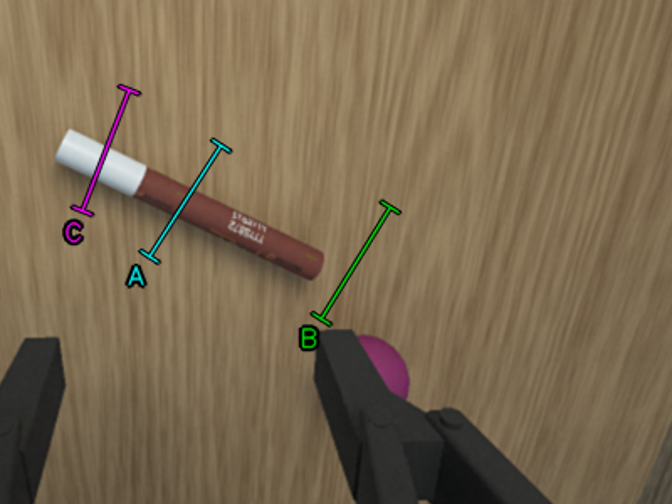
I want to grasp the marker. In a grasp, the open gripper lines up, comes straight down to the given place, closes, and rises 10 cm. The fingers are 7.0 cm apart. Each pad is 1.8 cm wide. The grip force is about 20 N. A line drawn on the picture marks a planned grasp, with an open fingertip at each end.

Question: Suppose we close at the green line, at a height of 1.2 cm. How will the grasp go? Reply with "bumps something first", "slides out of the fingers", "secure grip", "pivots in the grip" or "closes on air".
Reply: closes on air
